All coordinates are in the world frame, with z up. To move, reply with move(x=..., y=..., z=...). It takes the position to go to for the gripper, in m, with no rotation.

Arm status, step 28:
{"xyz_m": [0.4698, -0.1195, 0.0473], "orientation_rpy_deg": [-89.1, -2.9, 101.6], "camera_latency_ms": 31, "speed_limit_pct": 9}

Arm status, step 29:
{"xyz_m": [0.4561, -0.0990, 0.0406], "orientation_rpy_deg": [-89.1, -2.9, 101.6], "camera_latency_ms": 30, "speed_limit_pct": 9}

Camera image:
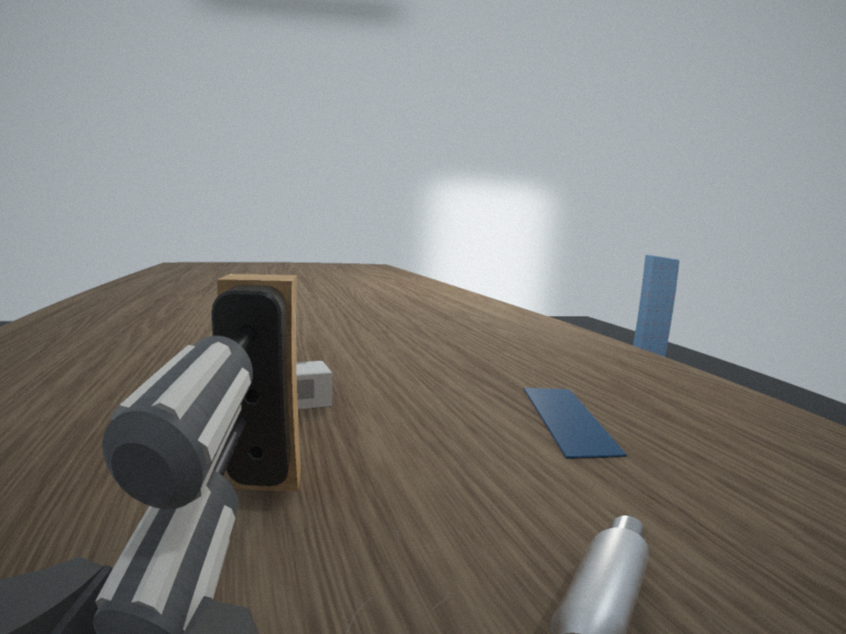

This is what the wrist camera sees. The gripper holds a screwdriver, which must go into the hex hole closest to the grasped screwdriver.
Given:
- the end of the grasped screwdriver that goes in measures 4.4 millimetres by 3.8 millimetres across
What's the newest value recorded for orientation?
[-89.1, -2.9, 101.6]
